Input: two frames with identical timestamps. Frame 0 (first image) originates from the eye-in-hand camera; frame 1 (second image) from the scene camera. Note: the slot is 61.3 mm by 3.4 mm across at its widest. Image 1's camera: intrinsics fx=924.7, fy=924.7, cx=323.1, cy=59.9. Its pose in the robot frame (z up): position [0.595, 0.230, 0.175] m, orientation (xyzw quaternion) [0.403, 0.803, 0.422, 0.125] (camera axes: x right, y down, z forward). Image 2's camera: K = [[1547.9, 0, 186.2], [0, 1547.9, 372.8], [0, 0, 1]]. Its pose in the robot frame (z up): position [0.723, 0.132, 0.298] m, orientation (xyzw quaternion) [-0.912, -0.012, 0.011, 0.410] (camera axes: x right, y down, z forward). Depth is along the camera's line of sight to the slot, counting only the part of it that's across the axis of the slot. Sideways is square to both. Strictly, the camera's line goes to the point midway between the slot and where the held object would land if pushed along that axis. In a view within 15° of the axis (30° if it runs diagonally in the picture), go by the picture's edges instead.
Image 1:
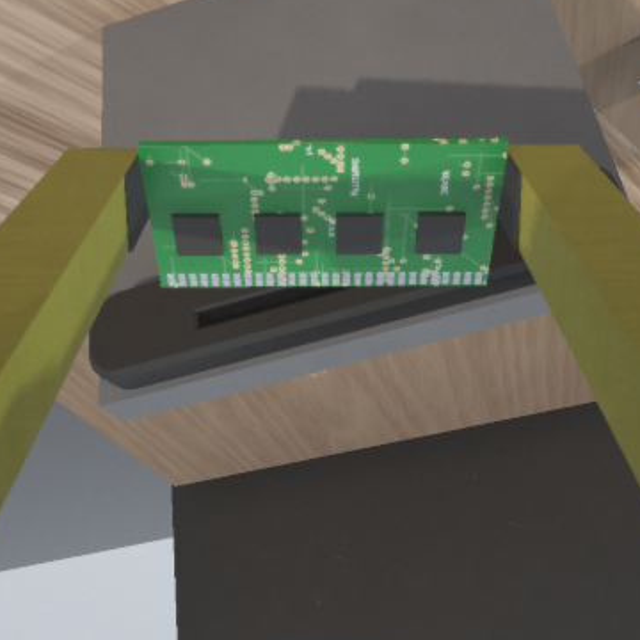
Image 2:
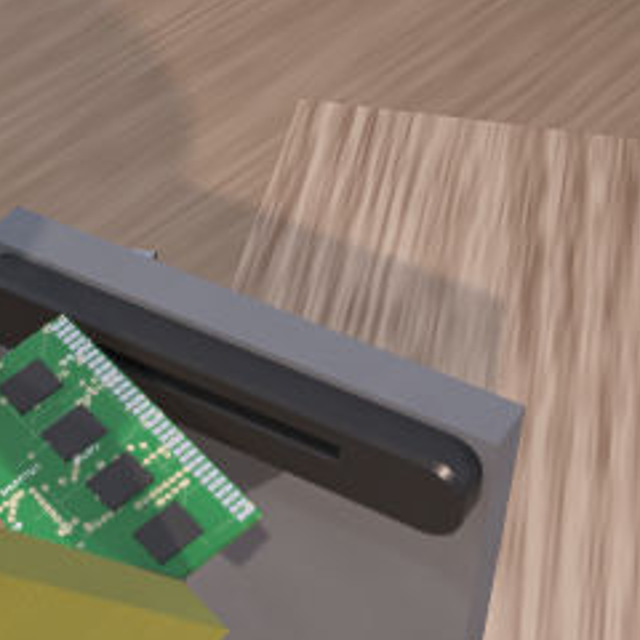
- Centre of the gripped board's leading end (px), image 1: (323, 283)
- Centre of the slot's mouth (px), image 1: (338, 280)
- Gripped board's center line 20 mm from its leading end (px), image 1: (323, 208)
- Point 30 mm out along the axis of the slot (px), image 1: (287, 216)
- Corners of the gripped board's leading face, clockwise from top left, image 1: (168, 280), (479, 278), (480, 285), (166, 287)
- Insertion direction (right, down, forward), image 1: [0.31, 0.56, 0.77]
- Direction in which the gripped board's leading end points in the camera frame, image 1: [0.00, 0.79, 0.61]
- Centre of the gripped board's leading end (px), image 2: (158, 410)
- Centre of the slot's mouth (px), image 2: (197, 394)
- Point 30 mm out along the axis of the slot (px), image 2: (107, 488)
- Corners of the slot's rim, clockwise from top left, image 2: (69, 332), (337, 448), (336, 461), (70, 345)
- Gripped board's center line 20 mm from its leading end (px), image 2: (73, 474)
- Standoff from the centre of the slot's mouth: 12.8 mm
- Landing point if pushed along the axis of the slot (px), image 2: (196, 371)
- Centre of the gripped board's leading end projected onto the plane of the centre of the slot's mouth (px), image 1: (343, 307)
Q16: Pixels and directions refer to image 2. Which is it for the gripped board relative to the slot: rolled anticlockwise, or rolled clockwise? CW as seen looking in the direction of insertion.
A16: Clockwise
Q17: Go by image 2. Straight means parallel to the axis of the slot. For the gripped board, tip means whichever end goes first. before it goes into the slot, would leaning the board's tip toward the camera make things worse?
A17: yes
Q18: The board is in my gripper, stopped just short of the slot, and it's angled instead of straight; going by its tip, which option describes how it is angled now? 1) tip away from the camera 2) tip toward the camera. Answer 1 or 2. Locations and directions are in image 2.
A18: 2
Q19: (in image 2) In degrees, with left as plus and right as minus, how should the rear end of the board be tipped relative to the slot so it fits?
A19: -9°
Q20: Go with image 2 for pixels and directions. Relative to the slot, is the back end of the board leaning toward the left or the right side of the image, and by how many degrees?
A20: Toward the left side, 9 degrees
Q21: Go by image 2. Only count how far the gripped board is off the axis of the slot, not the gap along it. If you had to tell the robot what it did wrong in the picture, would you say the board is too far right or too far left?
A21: I'd say it's too far left.
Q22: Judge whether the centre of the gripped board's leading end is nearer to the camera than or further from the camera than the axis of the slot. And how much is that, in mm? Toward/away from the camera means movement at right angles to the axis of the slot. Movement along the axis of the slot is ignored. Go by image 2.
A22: 4.8 mm nearer
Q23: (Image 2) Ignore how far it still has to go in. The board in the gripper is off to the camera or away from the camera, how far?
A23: To the camera, 4.8 mm.
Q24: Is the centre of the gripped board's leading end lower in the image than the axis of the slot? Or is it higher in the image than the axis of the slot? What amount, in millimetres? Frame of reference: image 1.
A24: 5.7 mm lower
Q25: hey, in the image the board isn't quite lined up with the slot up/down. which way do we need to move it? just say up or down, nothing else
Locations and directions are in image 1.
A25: up
